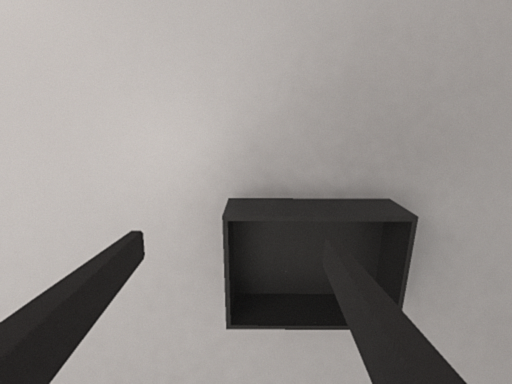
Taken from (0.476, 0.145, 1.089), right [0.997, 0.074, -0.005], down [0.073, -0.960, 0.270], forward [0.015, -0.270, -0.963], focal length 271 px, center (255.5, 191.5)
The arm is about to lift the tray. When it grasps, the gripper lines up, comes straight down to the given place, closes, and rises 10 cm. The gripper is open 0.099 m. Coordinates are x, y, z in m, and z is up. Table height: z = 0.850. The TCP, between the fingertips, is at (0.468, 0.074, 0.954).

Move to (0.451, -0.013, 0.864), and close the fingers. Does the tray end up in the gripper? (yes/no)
yes

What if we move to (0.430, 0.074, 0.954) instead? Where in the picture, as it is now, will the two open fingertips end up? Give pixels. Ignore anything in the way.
(74, 239) and (255, 245)

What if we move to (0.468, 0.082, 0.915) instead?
(166, 208) and (312, 213)

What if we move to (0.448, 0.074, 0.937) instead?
(121, 229) and (284, 235)

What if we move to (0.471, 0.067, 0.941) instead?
(158, 244) and (322, 251)

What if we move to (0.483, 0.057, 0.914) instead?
(189, 242) and (329, 247)

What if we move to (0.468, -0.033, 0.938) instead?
(158, 371) and (297, 375)

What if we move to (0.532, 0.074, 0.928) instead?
(259, 232) and (412, 238)

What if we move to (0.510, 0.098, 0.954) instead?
(222, 208) and (409, 216)
